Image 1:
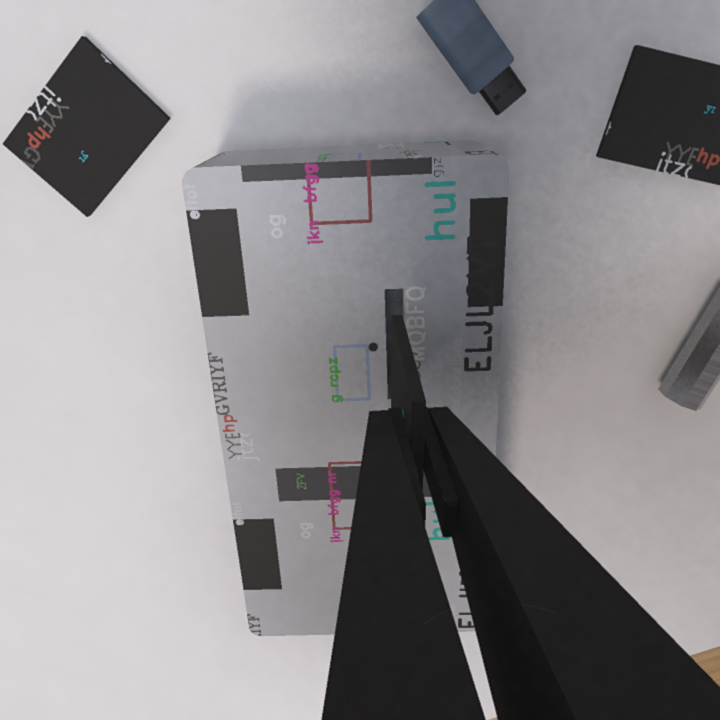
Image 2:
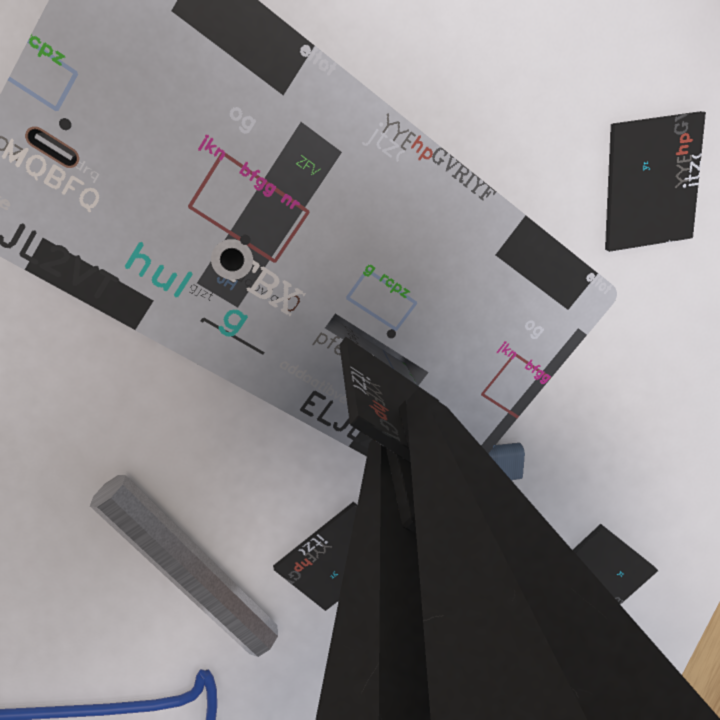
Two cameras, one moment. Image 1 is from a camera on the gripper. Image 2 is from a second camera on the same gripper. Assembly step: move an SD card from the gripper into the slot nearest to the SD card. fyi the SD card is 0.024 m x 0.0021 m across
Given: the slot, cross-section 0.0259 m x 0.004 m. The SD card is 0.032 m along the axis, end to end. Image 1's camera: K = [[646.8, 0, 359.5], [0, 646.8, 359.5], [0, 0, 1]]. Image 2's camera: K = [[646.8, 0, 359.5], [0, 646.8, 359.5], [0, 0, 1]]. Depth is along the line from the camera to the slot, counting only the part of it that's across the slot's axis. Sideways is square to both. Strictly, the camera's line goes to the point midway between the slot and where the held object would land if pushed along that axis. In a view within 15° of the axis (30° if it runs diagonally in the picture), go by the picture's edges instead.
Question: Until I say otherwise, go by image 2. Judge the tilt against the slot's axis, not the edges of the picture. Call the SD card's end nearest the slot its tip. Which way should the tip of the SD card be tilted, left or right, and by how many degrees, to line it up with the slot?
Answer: Left, 4.9 degrees
